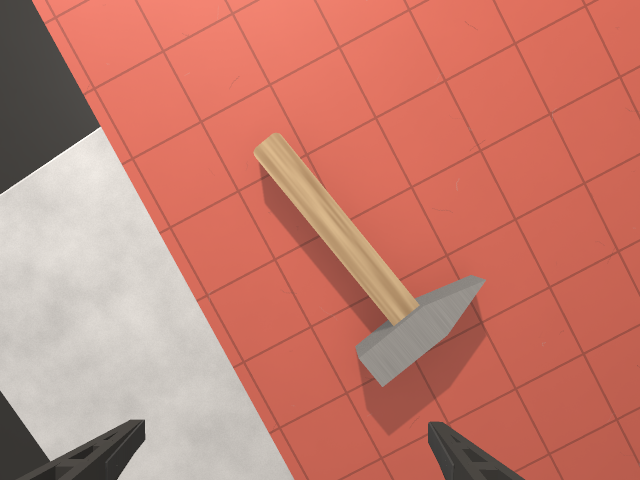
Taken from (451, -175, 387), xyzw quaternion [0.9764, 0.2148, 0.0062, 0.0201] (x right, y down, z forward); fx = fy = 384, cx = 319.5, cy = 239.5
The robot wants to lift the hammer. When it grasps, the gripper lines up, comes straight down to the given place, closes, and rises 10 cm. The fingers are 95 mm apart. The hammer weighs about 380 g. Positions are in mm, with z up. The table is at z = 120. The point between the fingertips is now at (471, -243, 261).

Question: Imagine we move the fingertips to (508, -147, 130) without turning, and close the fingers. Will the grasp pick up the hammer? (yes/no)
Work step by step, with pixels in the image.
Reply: Open fingertips: (342, 221) and (484, 222)
Their height above the table: 10 mm
Way in: a finger hits the hammer at (342, 226).
Answer: no

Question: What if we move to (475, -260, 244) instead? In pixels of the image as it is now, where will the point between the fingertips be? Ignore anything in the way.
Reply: (282, 451)

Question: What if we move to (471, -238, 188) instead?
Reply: (302, 347)

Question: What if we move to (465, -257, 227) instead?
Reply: (267, 411)
